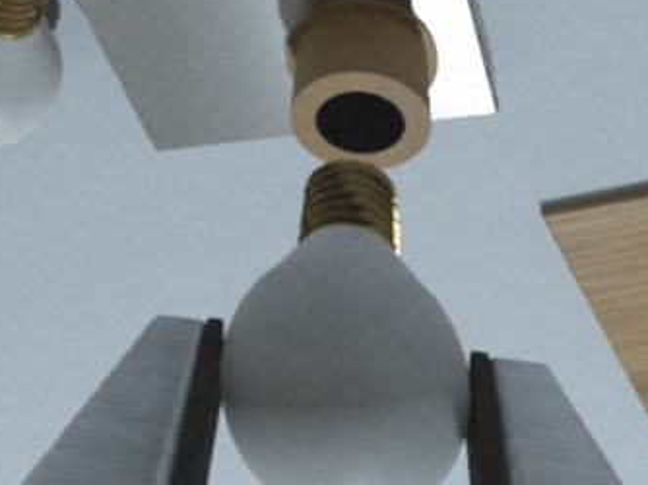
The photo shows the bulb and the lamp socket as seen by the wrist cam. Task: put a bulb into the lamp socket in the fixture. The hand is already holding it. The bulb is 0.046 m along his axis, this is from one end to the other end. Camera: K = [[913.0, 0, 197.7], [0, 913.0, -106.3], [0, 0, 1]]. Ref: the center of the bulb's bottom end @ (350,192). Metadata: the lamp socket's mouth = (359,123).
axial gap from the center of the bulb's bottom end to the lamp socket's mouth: 19.8 mm
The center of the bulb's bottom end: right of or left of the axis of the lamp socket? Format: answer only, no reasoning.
left
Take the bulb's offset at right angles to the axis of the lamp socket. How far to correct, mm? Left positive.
-1.1 mm
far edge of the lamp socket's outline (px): (358,153)
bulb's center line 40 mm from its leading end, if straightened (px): (340,480)
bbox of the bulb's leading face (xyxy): [305, 157, 396, 227]
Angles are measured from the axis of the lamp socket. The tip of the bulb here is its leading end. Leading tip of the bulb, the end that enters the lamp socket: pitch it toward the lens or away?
Toward the lens
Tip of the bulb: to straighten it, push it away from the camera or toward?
Toward
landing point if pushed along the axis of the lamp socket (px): (353,96)
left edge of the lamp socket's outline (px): (314,120)
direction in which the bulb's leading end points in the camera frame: [0.18, -0.41, 0.89]
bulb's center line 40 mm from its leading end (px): (339,448)
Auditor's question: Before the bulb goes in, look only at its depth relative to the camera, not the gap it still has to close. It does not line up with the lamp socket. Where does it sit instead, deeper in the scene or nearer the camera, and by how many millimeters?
Nearer the camera, 6.3 mm
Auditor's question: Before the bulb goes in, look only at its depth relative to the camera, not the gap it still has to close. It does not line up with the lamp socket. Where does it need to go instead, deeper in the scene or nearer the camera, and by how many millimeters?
Deeper in the scene, 6.3 mm
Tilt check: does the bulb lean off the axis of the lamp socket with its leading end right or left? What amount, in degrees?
right, 0.3°
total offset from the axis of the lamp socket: 6.4 mm
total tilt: 8.7°
